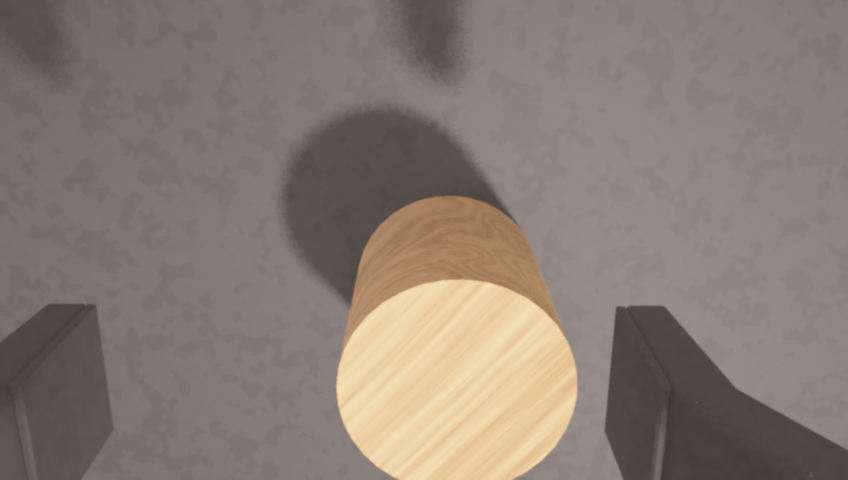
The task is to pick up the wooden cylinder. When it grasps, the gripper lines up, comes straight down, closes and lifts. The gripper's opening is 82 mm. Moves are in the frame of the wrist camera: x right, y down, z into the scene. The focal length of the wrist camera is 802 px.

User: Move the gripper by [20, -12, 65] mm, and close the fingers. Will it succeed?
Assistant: Yes

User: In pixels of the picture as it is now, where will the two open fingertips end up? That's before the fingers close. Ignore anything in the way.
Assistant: [292, 276] and [628, 278]

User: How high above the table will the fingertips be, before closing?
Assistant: 39 mm
